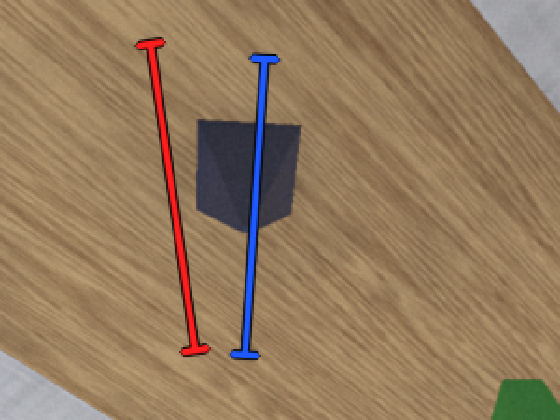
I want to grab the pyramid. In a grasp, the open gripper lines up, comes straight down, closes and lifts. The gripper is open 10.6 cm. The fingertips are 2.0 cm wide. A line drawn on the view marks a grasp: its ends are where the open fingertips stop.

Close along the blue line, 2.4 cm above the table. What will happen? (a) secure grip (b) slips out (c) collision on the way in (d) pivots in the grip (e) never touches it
a
